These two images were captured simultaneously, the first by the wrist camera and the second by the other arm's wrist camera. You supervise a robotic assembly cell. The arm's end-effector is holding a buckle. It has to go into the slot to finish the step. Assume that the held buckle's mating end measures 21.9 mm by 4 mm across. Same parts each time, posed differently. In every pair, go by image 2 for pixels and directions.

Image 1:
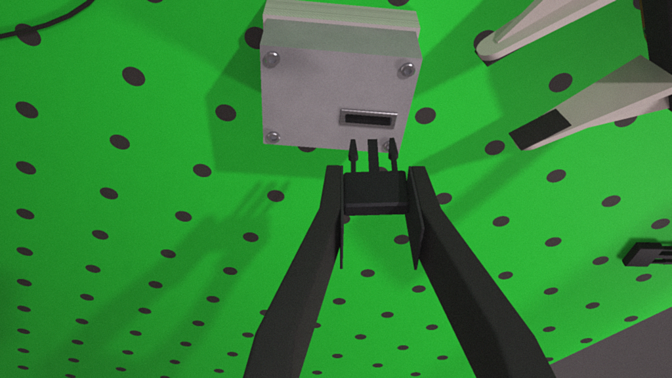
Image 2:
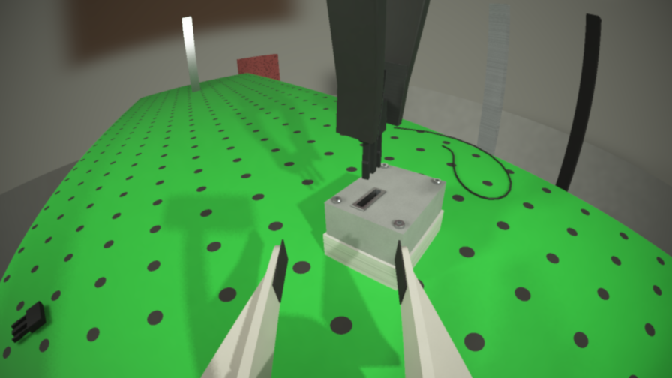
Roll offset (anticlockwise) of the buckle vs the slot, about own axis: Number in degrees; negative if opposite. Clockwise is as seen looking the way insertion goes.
8.9

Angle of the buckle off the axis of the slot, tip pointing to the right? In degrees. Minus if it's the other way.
-0.8
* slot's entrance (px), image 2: (369, 197)

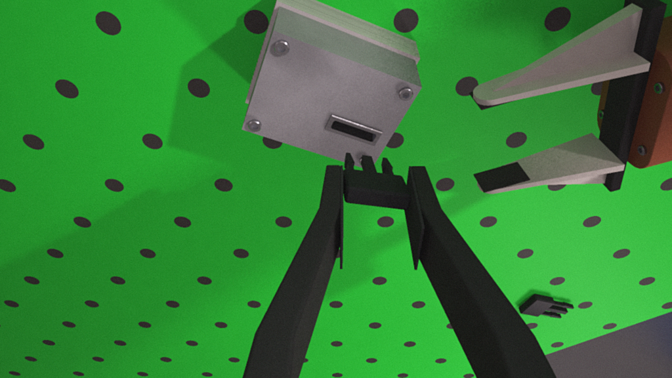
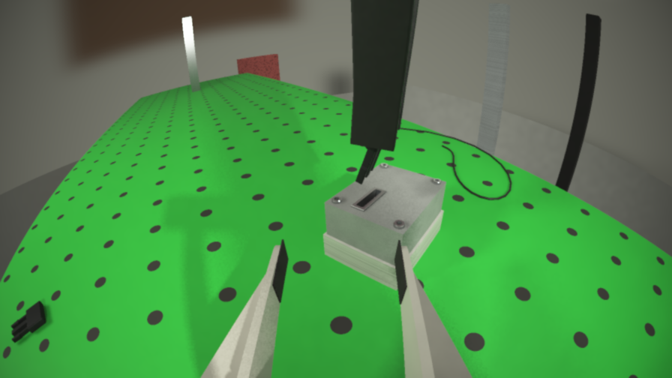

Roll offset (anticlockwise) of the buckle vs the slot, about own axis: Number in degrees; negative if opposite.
12.5

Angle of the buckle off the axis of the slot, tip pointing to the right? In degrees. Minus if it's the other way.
-17.7
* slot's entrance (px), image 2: (369, 197)

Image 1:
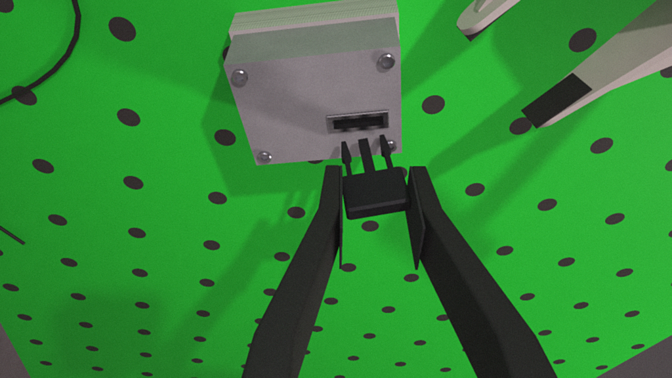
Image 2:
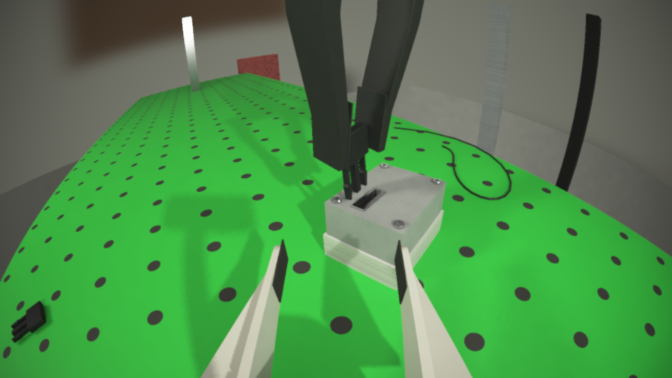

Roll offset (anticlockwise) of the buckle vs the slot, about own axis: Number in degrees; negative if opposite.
1.1

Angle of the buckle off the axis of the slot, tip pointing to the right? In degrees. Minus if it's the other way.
4.3
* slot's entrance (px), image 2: (369, 197)

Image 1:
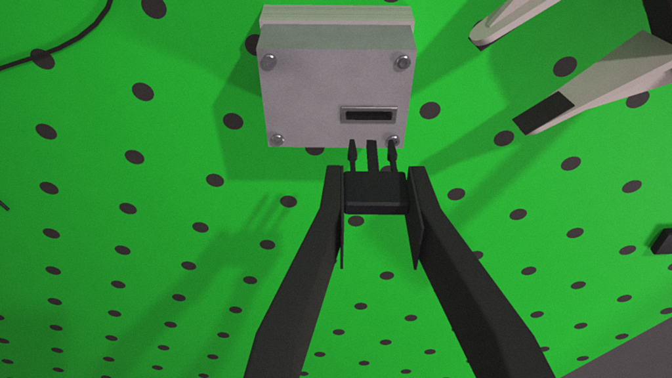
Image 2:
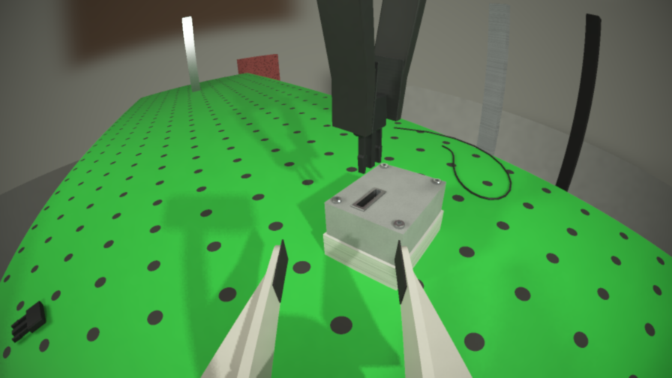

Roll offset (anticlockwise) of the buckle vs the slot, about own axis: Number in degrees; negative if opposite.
0.0

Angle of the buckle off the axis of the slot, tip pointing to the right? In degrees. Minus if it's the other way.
0.0
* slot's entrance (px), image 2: (369, 197)

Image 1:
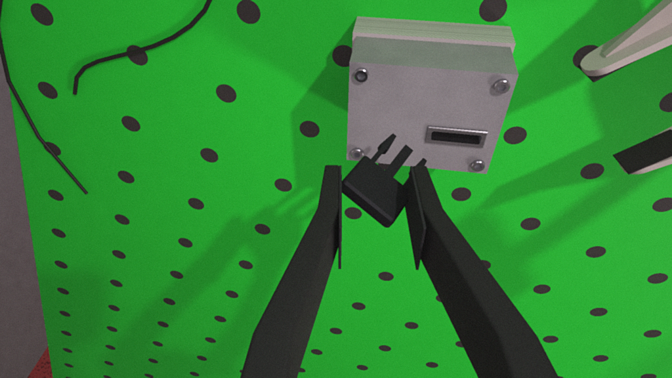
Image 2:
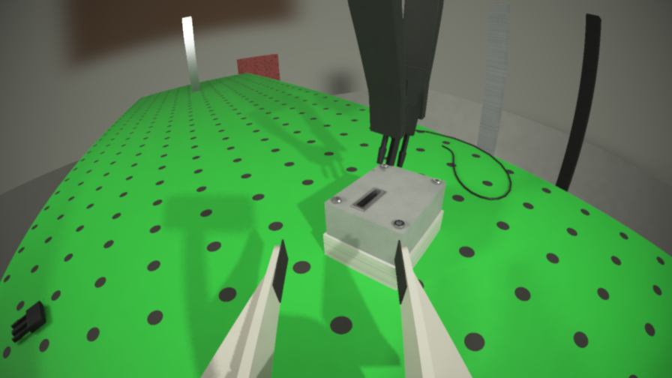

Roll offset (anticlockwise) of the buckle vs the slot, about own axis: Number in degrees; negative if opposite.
-25.3

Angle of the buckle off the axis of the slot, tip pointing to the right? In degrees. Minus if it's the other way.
-11.6
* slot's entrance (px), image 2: (369, 197)
